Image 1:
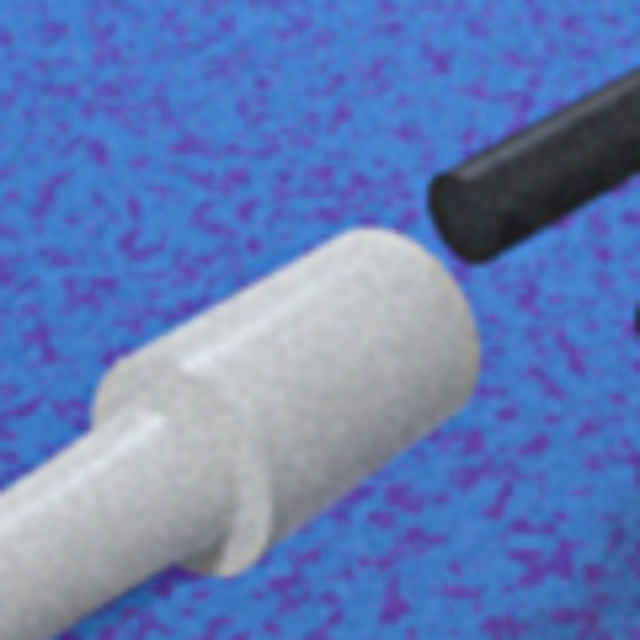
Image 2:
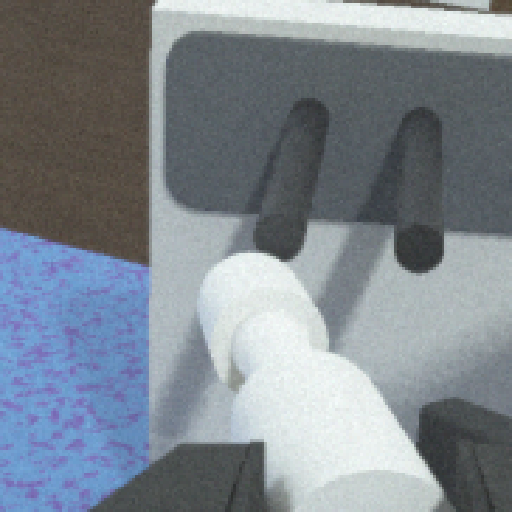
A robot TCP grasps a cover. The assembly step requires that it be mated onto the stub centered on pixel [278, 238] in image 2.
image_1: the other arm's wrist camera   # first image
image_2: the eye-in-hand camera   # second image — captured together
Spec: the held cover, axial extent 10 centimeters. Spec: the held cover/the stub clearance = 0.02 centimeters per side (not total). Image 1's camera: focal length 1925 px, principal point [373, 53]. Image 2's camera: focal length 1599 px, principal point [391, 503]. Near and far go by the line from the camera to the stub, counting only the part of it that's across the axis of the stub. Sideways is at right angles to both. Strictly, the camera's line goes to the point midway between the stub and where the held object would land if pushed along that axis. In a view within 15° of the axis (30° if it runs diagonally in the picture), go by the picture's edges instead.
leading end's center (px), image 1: [395, 326]
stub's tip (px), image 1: [461, 219]
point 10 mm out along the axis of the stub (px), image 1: [357, 277]
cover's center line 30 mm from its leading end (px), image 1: [114, 508]
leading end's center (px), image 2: [250, 305]
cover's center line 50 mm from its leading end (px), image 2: [296, 400]
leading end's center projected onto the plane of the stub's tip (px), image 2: [253, 295]
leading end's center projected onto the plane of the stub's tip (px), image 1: [434, 303]

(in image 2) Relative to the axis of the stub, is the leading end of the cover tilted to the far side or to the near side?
far side

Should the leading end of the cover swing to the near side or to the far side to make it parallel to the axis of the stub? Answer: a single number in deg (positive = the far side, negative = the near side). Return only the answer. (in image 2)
-11

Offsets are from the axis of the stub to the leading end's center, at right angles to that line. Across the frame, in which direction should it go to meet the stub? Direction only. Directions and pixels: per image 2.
right

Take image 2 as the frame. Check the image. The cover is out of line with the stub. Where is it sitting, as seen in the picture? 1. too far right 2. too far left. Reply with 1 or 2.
2

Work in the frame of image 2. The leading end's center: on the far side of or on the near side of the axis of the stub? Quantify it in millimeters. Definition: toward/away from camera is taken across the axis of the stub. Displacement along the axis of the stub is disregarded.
far side, 10 mm

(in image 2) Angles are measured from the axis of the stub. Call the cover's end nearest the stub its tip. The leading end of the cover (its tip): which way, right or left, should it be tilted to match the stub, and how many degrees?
Right, 9°

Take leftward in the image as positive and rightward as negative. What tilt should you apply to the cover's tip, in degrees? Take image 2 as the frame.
-9°

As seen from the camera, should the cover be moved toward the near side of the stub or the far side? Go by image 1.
near

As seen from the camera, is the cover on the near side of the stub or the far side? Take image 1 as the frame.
far

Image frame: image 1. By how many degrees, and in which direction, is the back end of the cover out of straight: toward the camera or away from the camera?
14°, toward the camera

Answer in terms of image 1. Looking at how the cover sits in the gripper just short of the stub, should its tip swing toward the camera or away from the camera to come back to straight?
Its tip should swing 14° toward the camera.
